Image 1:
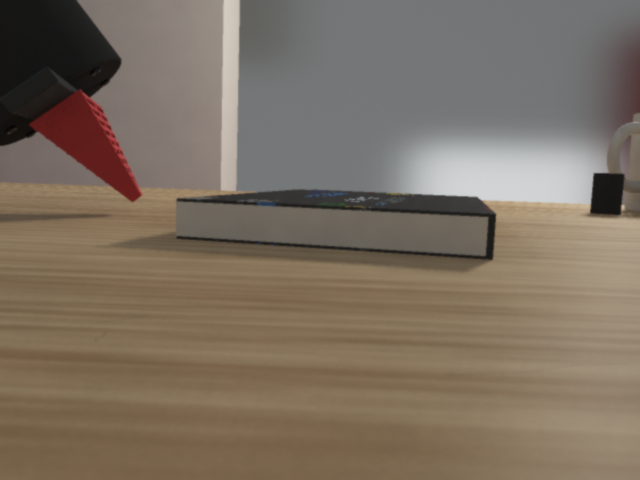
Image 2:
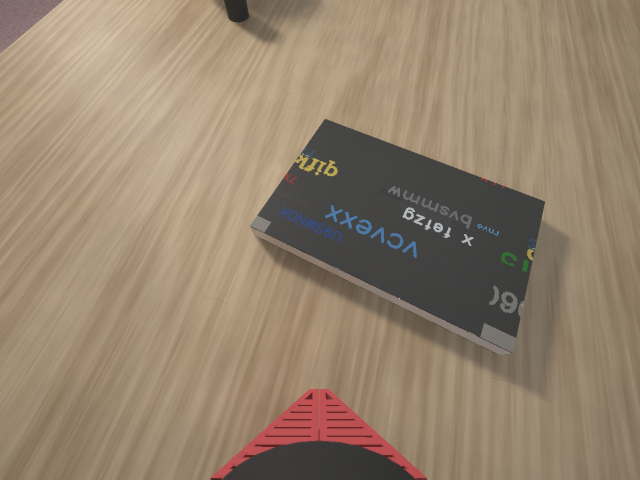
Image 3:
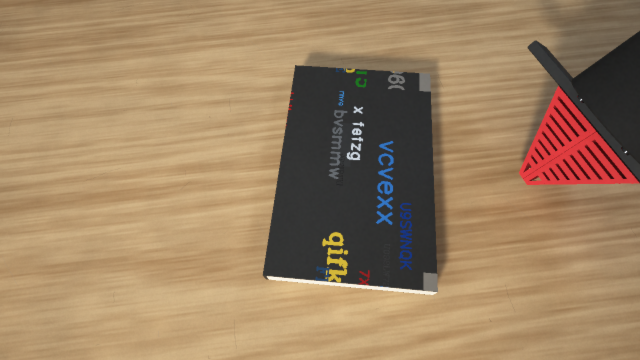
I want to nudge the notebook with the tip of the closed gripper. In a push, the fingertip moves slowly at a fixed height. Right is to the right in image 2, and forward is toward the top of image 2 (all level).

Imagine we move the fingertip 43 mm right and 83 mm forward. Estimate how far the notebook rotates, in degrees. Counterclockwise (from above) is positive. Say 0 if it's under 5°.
0
